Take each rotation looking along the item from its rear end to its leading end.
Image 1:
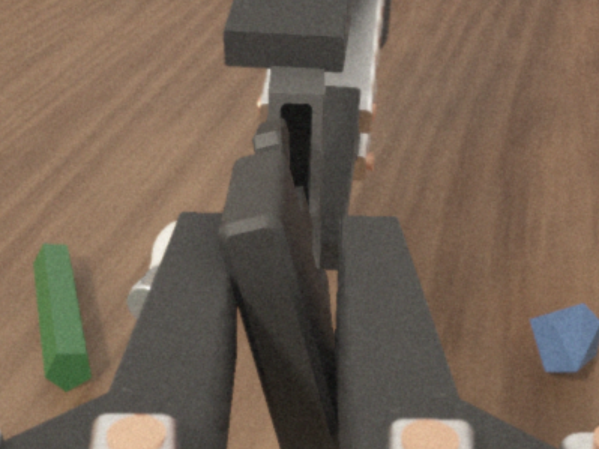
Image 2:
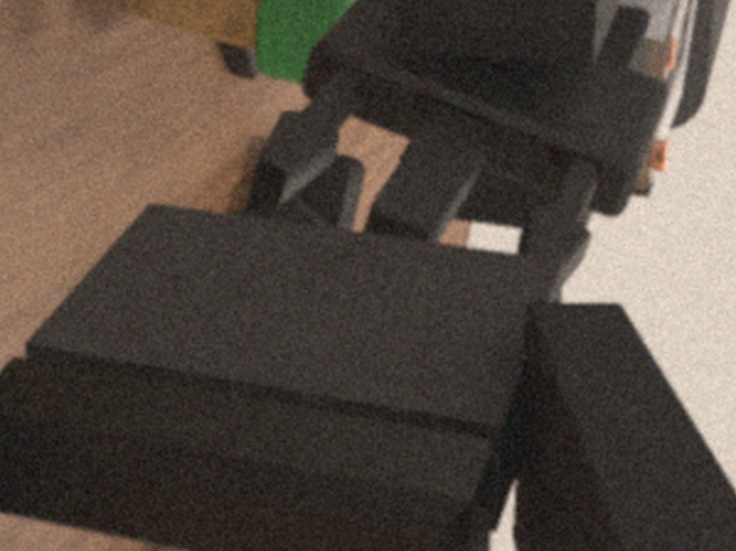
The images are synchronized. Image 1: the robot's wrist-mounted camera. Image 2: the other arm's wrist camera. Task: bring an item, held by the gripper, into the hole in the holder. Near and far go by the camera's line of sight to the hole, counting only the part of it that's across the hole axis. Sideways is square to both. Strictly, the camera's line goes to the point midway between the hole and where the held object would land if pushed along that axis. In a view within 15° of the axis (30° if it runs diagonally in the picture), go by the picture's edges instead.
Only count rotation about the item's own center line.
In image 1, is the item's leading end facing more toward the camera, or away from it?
away

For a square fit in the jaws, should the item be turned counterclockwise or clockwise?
clockwise

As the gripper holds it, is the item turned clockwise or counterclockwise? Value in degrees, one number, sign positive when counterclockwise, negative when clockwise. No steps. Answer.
16
